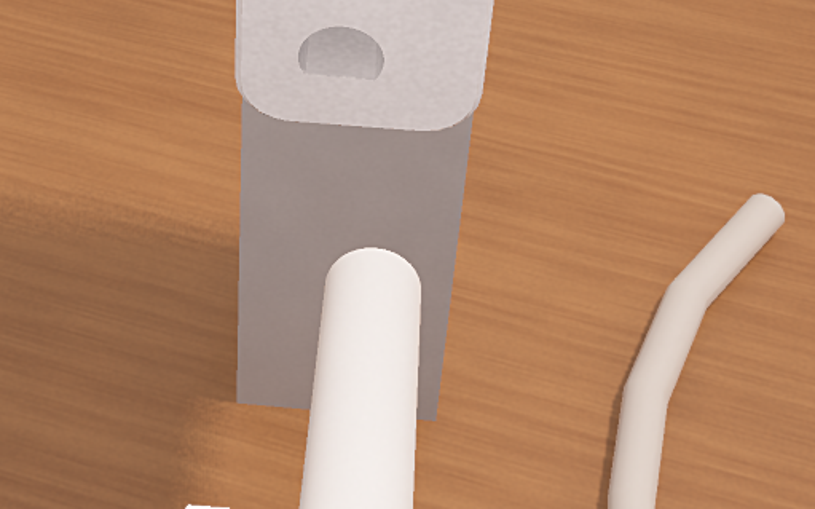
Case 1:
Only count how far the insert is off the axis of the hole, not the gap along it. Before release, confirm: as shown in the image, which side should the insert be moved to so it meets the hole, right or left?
Left

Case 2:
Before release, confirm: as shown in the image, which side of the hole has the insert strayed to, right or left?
Right

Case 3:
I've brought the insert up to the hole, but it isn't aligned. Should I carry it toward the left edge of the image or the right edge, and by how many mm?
The left edge, 4.6 mm

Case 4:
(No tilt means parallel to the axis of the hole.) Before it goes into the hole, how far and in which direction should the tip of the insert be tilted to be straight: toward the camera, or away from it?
15° toward the camera

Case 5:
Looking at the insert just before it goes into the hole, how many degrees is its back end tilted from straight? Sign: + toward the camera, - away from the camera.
+15°

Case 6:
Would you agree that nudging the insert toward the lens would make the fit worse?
Yes
